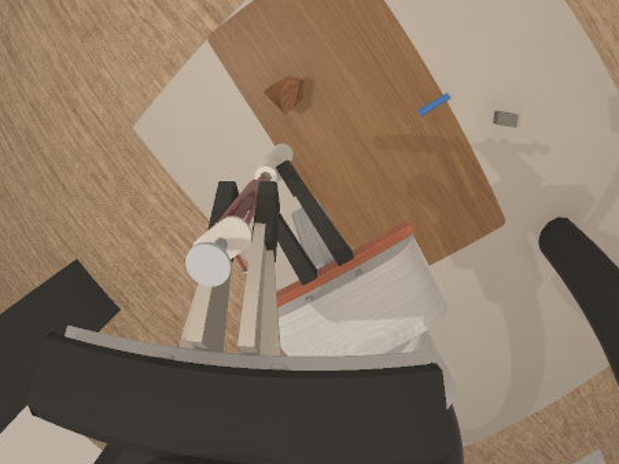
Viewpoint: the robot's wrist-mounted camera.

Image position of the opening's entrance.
[265, 177]
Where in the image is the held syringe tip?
[261, 180]
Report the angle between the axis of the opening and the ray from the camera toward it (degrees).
12
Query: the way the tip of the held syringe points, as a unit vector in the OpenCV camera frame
[-0.03, -0.12, 0.99]
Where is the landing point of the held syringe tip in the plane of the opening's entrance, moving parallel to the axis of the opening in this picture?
[263, 178]
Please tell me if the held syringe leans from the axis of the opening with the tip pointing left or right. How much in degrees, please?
1° left
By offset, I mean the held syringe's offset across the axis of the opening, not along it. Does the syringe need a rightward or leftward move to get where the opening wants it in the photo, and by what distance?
Rightward, 1.3 mm
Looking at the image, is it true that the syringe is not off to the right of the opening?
Yes
